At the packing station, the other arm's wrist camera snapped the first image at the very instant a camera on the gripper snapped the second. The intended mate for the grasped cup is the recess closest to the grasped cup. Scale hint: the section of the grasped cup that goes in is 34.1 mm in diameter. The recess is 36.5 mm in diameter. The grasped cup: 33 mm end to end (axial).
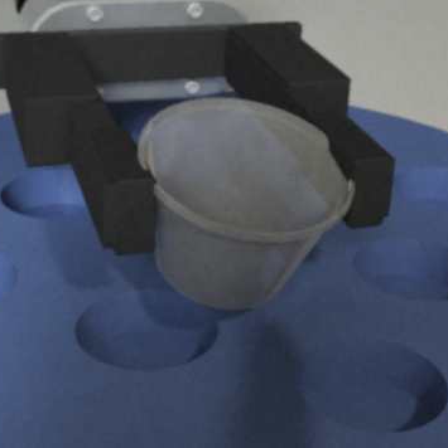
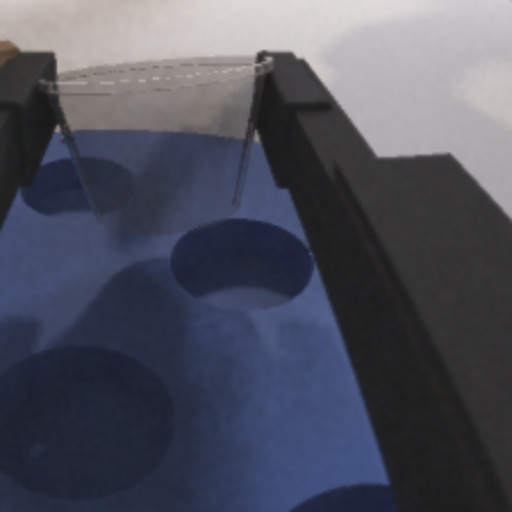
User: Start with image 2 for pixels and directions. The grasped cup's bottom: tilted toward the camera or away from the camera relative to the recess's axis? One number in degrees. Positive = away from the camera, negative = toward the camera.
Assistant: -14
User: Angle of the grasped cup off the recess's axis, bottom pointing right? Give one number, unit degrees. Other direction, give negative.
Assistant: 6
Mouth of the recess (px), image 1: [147, 327]
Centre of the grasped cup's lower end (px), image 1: [221, 260]
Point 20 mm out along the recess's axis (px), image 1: [148, 259]
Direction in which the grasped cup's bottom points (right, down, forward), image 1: [-0.23, 0.81, 0.54]
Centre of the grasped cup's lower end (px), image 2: [167, 206]
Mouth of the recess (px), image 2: [242, 260]
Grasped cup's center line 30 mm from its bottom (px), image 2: [155, 79]
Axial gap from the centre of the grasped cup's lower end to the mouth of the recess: 17.2 mm
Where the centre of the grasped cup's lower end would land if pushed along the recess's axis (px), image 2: [167, 261]
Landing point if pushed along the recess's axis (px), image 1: [218, 317]
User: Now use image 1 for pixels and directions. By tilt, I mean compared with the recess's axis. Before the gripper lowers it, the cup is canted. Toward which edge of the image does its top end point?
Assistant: Right
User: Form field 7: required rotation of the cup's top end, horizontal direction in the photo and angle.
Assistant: Left, 9°
